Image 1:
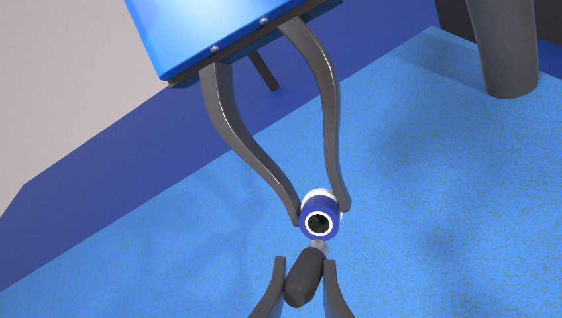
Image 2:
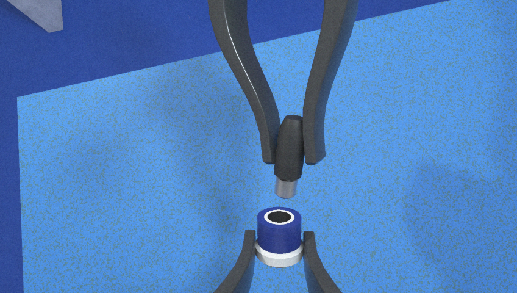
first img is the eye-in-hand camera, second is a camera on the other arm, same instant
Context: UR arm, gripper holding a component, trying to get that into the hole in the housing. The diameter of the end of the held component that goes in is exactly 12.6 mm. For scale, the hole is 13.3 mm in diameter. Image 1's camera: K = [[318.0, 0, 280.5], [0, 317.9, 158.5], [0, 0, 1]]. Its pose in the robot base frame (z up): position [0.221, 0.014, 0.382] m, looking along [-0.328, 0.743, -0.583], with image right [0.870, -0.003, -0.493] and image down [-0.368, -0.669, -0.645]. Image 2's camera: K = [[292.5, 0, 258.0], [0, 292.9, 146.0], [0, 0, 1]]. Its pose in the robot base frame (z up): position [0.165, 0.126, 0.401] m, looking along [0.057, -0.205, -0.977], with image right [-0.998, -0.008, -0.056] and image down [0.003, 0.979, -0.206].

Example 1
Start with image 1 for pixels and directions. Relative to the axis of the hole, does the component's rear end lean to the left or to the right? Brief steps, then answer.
Tip at (319, 247)
30 mm back along its center line: (304, 276)
If it were straight, that would be at (313, 281)
The difference has a component of 9.3 px to the left
At about 2.01 px/mm, that's 9.3 / 2.01 = 4.6 mm
Its rear end leans asin(4.6 / 30) = 9° that way, so its tip points to the right
Answer: left
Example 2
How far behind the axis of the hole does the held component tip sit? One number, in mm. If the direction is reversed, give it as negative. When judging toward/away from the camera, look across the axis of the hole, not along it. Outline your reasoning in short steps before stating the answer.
Image 1: tip at (319, 247), hole at (318, 223)
Image 2: tip at (284, 195), hole at (279, 216)
Let g be the gap along the axis, d the offset away from image 1's camera, and s the offset to the right in image 1
s ≈ 3.4 mm
In image 1 it looks 13.3 mm out along the axis: 0.5 g + 0.87 d - 0.01 s = 13.3
In image 2 it looks 12.4 mm out along the axis: 0.88 g + 0.39 d + 0.26 s = 12.4
Solving: g = 8.4 mm, d = 10.5 mm
Answer: 10.5
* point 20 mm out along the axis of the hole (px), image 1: (314, 241)
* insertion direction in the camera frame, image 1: [0.22, -0.31, 0.93]
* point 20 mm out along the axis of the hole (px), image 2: (279, 183)
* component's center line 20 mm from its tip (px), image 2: (288, 164)
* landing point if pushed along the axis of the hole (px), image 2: (284, 208)
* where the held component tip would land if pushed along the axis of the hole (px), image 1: (321, 239)
